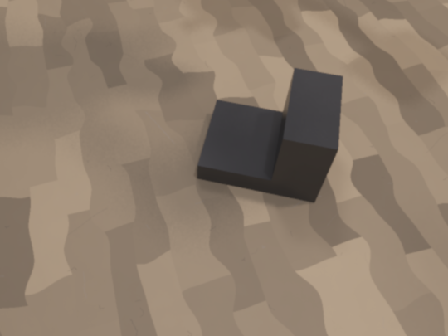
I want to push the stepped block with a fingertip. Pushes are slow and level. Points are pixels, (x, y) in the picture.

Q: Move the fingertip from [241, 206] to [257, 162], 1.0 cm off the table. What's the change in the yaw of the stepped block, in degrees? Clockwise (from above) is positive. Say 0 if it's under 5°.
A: 21

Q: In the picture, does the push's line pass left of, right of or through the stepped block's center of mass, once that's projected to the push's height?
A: Left of it

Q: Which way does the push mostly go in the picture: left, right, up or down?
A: up
